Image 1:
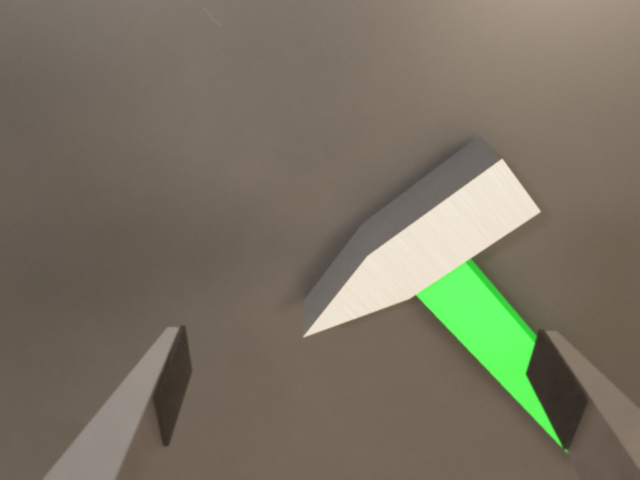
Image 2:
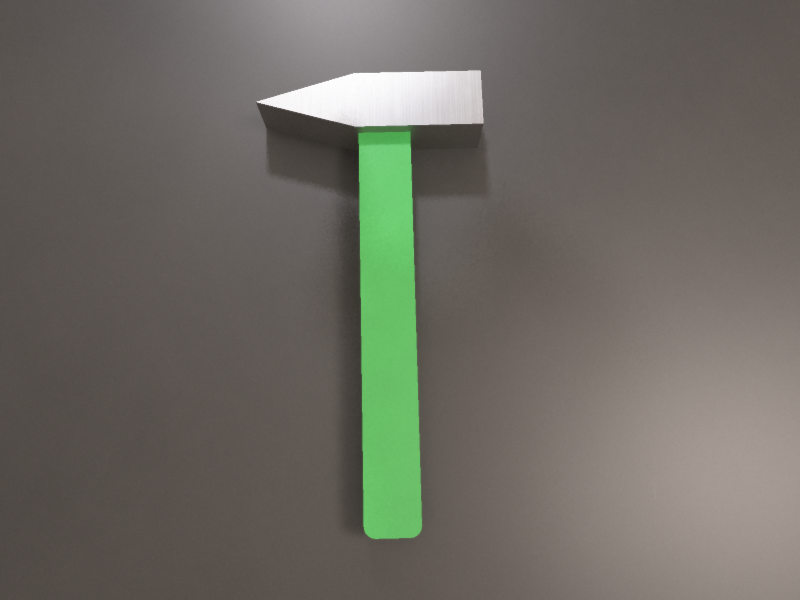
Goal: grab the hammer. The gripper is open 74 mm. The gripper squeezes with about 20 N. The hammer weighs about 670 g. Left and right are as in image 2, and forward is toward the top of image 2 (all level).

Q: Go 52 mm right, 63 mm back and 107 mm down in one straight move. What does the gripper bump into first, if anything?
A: The hammer
